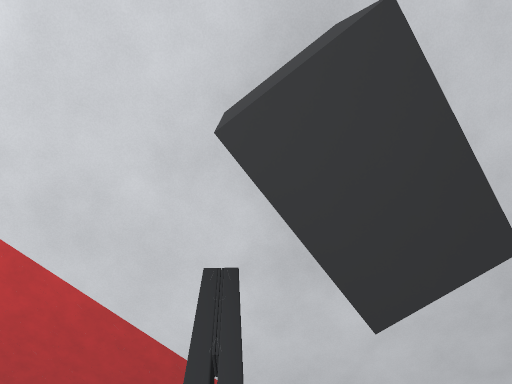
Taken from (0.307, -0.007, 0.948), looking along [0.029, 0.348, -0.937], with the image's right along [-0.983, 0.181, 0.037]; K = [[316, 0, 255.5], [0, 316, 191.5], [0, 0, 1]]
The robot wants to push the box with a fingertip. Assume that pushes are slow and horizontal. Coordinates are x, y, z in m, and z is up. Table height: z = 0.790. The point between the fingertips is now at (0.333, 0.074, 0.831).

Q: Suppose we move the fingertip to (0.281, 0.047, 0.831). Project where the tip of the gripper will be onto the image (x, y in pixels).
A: (333, 201)

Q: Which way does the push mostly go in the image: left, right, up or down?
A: right

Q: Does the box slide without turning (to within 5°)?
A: Yes

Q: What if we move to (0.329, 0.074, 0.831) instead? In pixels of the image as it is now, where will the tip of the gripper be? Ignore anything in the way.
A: (229, 279)

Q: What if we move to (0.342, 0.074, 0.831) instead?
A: (201, 283)
